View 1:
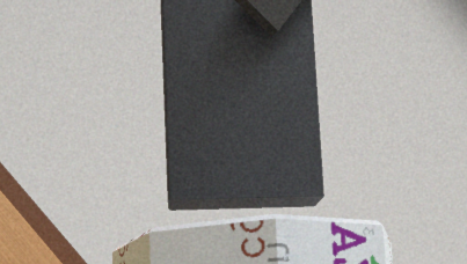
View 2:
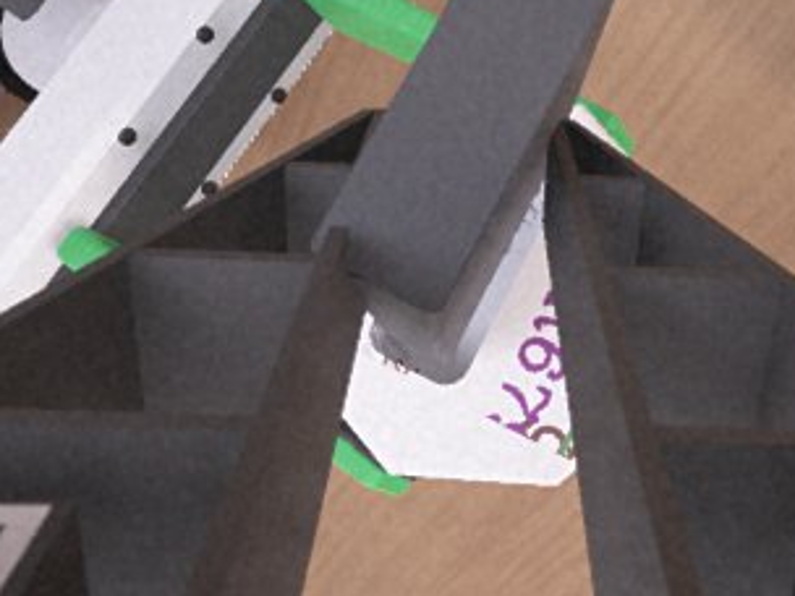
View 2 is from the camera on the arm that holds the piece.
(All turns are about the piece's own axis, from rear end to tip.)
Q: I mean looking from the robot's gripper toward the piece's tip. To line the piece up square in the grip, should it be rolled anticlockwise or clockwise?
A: Anticlockwise
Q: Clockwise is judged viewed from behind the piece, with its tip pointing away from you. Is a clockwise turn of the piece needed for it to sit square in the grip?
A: No
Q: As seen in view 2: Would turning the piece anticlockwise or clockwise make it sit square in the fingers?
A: Anticlockwise
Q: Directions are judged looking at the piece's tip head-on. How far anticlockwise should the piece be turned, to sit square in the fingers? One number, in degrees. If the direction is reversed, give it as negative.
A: -25
